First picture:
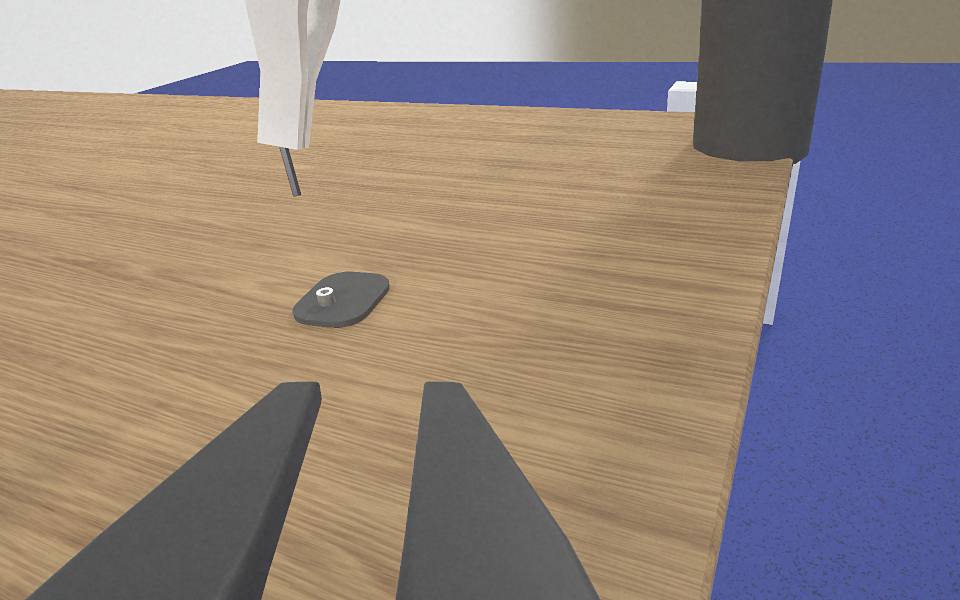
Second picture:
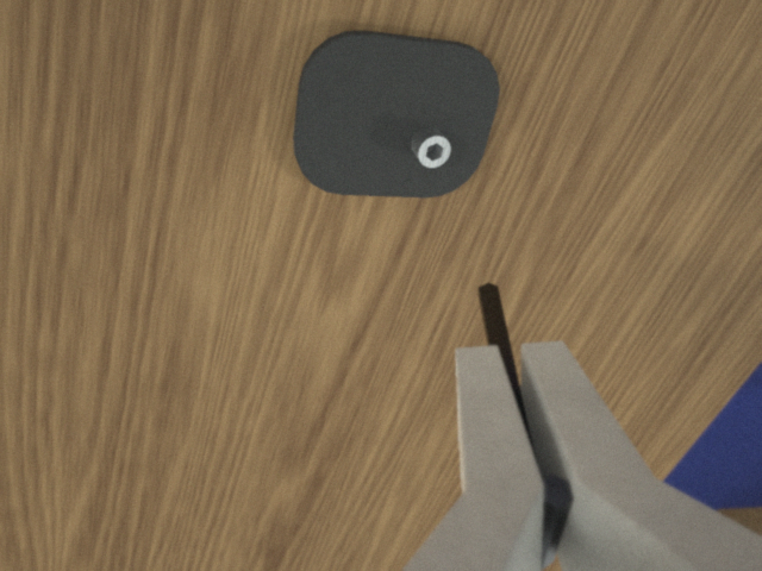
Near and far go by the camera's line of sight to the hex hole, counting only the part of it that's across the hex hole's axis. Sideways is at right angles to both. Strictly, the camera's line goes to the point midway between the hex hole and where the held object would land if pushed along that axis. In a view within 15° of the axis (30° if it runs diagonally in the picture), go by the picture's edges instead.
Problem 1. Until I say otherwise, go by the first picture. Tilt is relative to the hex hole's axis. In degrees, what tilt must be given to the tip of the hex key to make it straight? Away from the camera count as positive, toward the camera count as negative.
+16°
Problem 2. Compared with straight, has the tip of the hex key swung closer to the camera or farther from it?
closer
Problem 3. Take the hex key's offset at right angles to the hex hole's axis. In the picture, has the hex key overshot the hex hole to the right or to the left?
It has overshot to the left.
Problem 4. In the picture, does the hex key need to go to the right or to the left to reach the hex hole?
It needs to go to the right.
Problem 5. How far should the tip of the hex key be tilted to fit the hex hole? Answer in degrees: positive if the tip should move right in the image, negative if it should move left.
-3°
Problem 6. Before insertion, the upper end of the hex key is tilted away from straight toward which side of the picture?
Left
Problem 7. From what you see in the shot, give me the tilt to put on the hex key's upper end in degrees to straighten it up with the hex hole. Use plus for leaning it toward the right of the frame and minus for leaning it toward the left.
3°
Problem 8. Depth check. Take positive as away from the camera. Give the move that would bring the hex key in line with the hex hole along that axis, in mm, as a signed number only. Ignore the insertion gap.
-6.9
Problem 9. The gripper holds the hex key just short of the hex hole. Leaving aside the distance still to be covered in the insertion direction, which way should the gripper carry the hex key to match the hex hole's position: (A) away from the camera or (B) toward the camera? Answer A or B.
B
